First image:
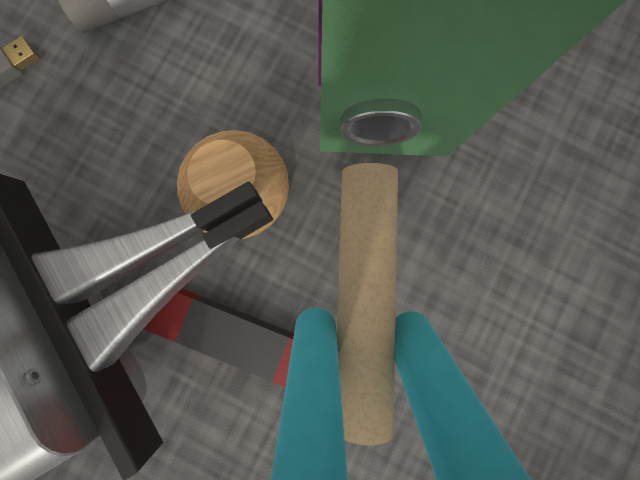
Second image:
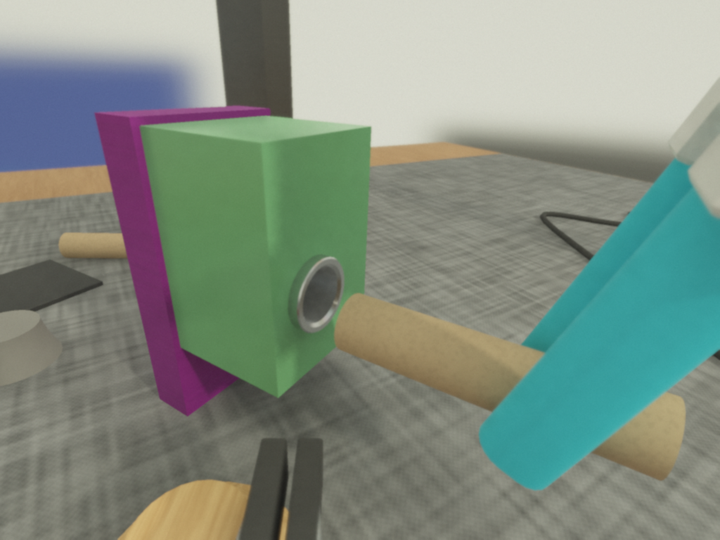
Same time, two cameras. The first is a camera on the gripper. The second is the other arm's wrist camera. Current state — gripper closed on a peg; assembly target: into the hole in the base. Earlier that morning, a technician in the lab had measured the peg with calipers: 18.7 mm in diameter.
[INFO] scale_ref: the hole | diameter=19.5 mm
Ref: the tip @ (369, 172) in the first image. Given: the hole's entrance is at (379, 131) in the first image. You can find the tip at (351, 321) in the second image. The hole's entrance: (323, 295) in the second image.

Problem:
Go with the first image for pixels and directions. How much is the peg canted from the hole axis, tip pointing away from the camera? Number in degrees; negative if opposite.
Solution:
0

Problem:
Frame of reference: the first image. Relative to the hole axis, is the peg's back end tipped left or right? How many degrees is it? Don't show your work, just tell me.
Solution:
0°

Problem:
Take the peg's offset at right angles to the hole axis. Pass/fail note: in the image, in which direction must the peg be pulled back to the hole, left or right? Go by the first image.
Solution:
Right

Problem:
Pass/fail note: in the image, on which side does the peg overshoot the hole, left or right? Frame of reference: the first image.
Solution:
Left

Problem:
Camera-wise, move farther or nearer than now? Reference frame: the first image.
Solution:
Nearer

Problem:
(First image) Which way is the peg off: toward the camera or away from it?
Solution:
Away from the camera, 3.8 mm.
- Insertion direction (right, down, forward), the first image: [0.04, -1.00, 0.09]
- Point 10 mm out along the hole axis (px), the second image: (348, 304)
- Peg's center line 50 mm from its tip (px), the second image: (515, 381)
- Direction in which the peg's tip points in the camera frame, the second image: [-0.85, -0.25, 0.46]
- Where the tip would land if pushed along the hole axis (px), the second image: (319, 310)
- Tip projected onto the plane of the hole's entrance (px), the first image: (370, 136)
